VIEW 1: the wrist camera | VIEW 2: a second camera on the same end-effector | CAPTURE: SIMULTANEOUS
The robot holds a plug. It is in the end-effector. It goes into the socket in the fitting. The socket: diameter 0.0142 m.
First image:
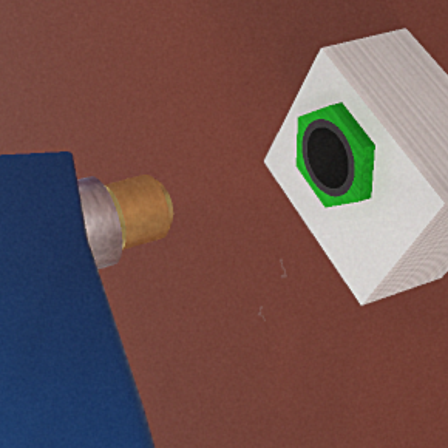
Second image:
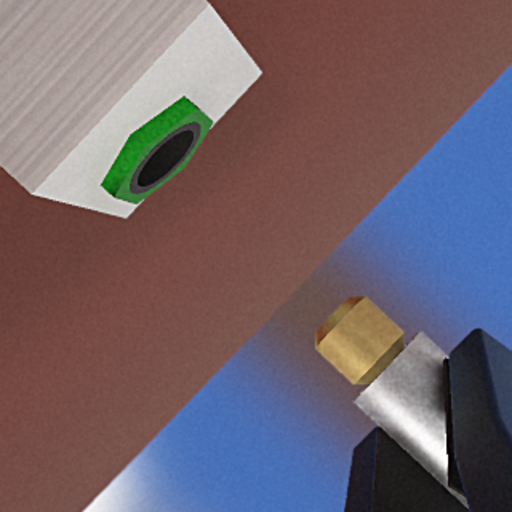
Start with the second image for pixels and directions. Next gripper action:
It's lined up and straight, so slide it straight in.
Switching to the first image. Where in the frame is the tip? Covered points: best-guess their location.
[161, 204]
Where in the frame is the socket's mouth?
[327, 157]
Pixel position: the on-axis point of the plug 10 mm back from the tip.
[119, 215]
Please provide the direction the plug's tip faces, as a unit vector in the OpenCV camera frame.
[0.93, -0.23, 0.30]
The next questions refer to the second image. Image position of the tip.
[333, 315]
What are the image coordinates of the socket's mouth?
[165, 158]
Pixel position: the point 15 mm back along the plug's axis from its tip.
[390, 369]
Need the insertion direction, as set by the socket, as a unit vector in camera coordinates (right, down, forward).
[-0.72, -0.68, -0.07]
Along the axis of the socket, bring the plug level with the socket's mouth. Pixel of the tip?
[165, 158]
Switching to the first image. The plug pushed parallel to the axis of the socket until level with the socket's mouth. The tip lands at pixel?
[327, 157]
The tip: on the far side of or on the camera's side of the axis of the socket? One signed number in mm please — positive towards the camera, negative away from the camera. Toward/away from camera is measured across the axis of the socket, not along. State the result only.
0
